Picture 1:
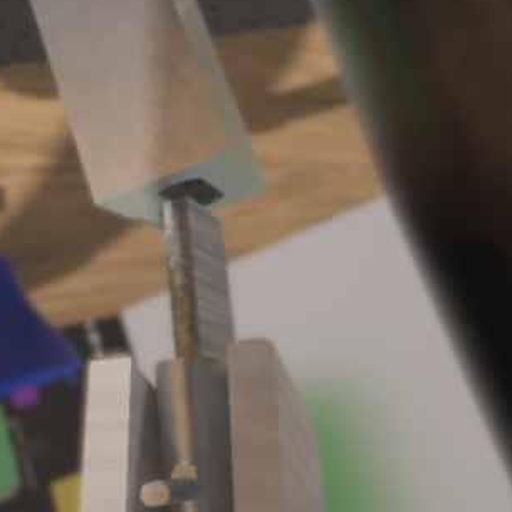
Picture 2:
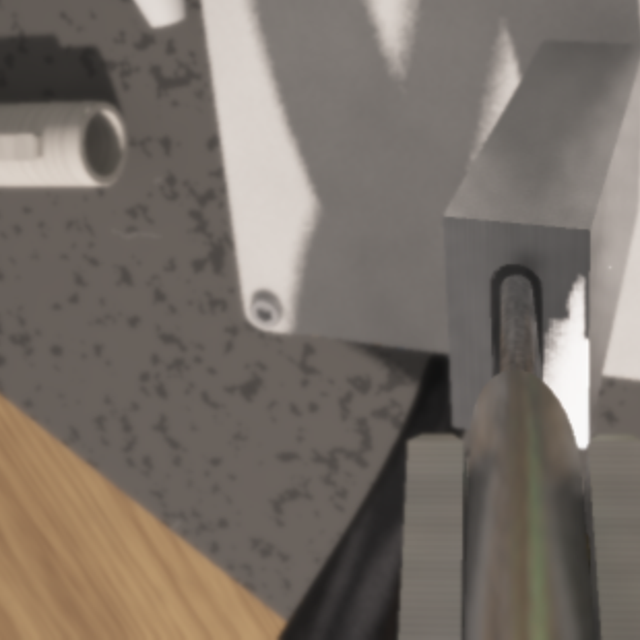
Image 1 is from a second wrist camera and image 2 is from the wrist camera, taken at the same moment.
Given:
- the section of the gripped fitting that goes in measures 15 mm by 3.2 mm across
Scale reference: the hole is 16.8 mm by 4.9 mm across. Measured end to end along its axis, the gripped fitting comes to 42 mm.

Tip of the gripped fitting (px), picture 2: (522, 329)
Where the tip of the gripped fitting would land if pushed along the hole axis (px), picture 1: (189, 200)
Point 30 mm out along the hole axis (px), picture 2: (441, 544)
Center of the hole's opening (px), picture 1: (192, 195)
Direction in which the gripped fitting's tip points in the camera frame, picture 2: [0.07, -0.52, 0.85]
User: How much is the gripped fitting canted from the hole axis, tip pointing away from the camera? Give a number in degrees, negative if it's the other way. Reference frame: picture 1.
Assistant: 4.9
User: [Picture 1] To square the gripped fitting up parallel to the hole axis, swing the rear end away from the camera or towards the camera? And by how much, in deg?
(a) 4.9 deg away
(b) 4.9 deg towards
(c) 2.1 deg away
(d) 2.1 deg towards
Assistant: a
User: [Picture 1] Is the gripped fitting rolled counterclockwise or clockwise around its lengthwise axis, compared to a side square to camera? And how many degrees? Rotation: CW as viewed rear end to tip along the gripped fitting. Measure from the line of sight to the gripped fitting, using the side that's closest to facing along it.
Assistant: Counterclockwise, 17.9 deg
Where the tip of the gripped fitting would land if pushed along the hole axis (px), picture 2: (524, 322)
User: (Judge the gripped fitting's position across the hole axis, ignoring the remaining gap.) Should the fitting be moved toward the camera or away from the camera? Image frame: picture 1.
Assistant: toward the camera
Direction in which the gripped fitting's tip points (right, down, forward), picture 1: [-0.07, -0.92, 0.38]
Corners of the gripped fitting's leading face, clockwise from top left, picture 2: (499, 277), (529, 274), (543, 378), (514, 380)
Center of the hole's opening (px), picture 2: (516, 335)
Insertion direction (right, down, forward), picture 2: [0.29, -0.40, 0.87]
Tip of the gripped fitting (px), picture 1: (192, 210)
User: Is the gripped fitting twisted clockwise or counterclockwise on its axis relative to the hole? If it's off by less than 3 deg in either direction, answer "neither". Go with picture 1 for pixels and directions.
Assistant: Counterclockwise
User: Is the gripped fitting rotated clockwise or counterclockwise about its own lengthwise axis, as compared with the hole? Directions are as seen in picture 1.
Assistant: Counterclockwise
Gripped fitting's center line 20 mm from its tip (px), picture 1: (211, 389)
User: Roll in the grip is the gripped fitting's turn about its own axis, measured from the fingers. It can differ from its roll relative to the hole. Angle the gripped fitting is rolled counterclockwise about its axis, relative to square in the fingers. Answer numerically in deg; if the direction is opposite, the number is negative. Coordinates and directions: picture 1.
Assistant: 4.7
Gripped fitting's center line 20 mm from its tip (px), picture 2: (526, 482)
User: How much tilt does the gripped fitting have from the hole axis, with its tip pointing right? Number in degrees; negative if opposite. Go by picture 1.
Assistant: 13.3
